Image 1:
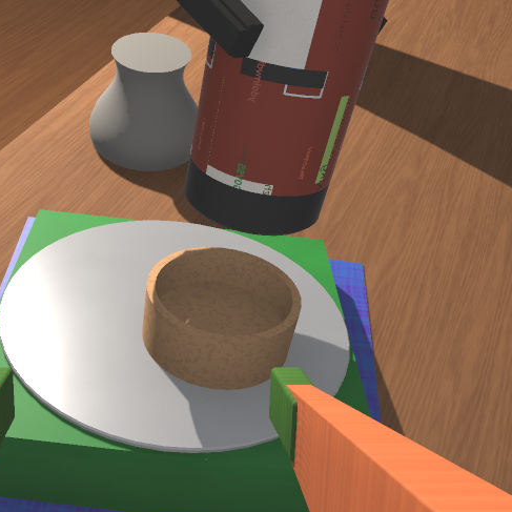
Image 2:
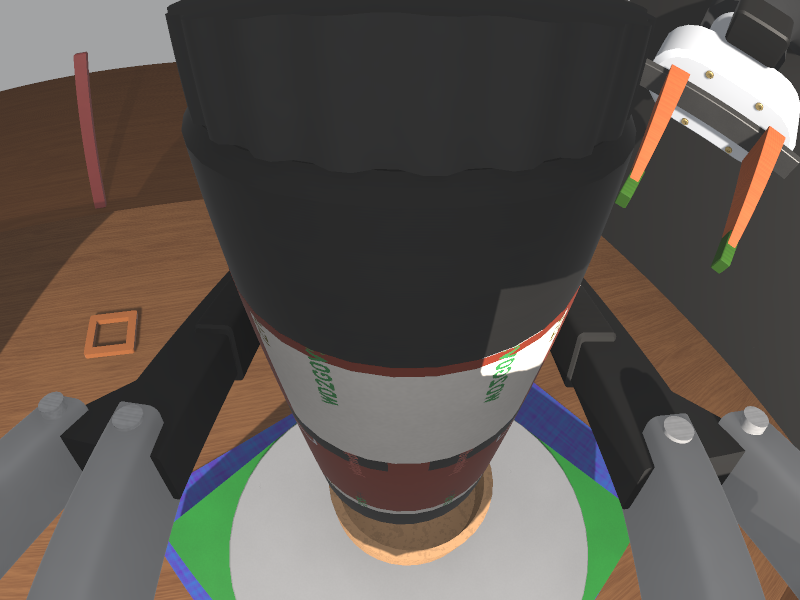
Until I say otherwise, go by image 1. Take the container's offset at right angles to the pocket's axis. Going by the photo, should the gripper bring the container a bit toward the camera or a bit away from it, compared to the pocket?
A bit toward the camera, 5.1 mm.
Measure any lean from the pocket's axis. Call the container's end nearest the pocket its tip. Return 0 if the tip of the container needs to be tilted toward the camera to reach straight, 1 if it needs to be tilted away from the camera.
1
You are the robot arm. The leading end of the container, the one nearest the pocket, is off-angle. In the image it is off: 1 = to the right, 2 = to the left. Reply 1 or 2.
2
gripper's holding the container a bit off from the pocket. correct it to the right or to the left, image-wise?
to the left
